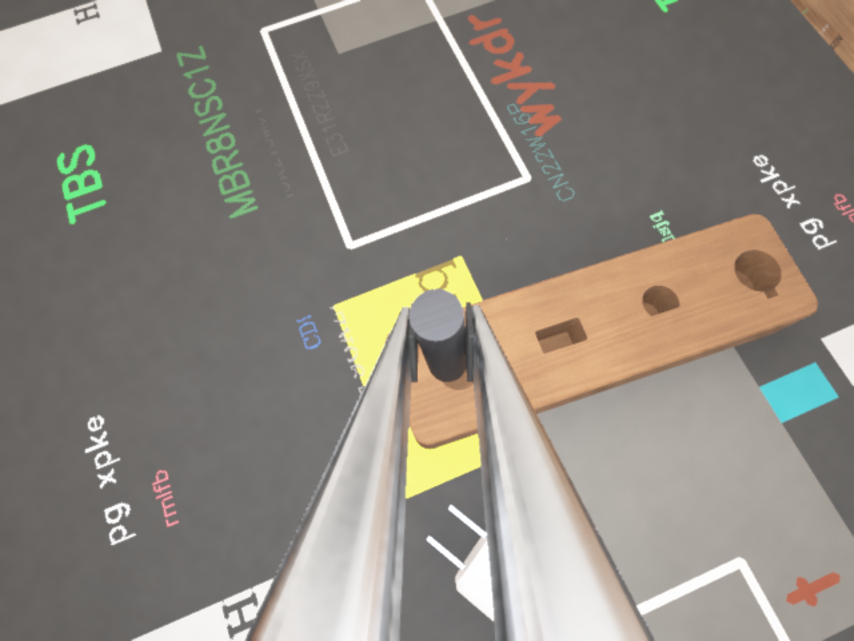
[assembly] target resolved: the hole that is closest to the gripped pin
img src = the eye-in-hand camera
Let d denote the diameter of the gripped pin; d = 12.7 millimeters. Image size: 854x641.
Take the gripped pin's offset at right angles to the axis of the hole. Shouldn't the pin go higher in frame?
Yes
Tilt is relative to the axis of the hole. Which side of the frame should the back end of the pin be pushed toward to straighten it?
Right
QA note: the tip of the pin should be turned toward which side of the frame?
Left
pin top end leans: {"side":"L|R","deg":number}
{"side":"L","deg":3}
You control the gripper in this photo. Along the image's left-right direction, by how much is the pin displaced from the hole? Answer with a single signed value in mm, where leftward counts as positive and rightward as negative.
+4.2 mm
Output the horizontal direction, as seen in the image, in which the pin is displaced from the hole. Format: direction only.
left
